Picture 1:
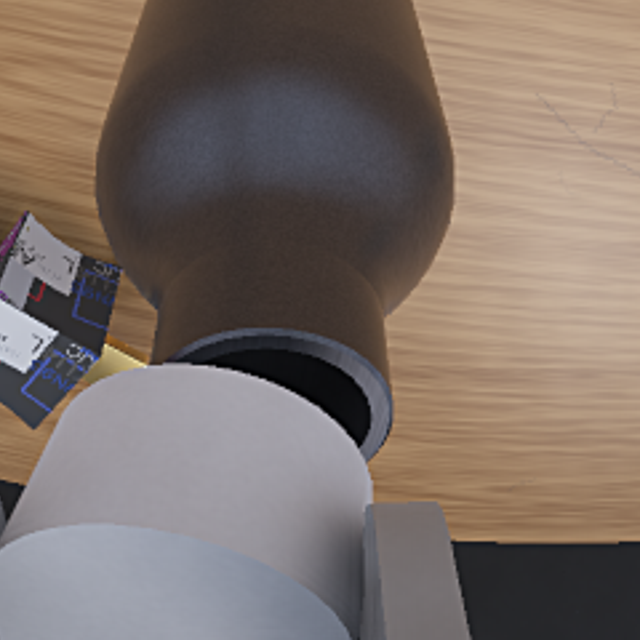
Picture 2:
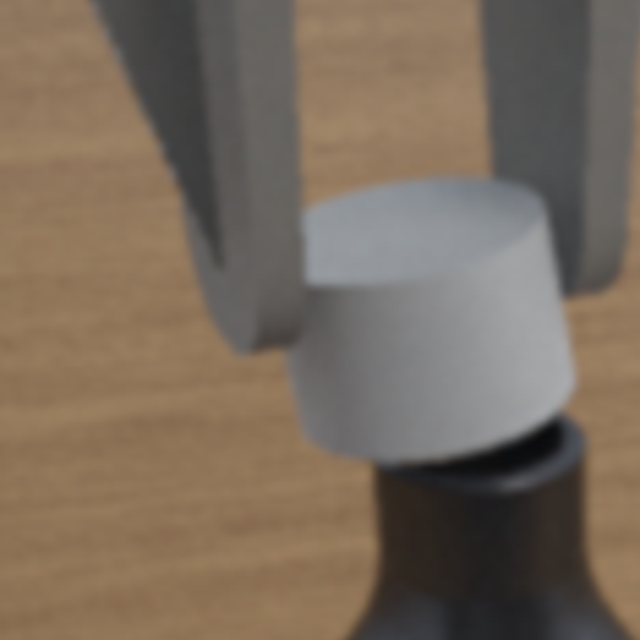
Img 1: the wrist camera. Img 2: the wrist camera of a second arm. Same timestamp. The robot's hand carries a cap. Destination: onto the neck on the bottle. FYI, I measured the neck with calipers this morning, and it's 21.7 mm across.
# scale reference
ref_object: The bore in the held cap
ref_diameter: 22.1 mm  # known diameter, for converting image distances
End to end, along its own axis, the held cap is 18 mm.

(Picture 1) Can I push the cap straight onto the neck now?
No. Swing the cap's tail end 7° right and 4° away from the camera, pivoting on its leading end. Move the cap 4.6 mm right and 2.3 mm towards the camera. Then push it straight on.
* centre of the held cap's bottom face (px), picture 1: (209, 482)
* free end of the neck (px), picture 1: (268, 420)
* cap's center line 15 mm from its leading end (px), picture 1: (171, 615)
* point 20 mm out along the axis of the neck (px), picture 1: (263, 606)
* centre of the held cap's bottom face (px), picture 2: (438, 402)
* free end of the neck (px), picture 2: (478, 437)
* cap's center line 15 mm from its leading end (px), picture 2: (408, 258)
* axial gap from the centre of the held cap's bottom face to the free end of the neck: 5.7 mm
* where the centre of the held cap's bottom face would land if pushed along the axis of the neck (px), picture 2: (440, 454)
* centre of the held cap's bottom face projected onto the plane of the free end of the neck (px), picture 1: (213, 434)

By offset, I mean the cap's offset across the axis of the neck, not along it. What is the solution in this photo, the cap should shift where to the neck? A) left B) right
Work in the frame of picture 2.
B

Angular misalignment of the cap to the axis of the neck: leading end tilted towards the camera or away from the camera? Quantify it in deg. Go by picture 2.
towards, 2°
